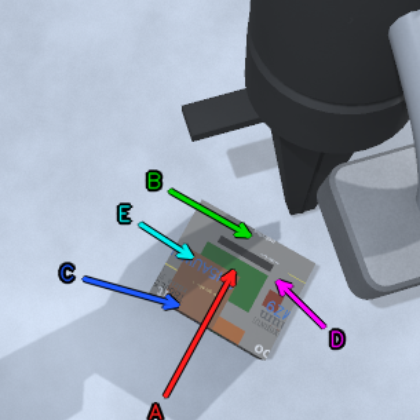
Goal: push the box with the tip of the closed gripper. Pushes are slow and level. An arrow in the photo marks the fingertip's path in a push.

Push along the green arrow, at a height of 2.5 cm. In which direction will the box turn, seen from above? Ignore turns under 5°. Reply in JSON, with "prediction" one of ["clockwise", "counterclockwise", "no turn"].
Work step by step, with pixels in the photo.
The push goes from (170, 191) to (248, 235).
In the photo, it goes mostly right.
The center of mass is at (229, 280).
The push's line passes above the center of mass.
Pushing right, above the center of mass, turns it clockwise.
Answer: {"prediction": "clockwise"}
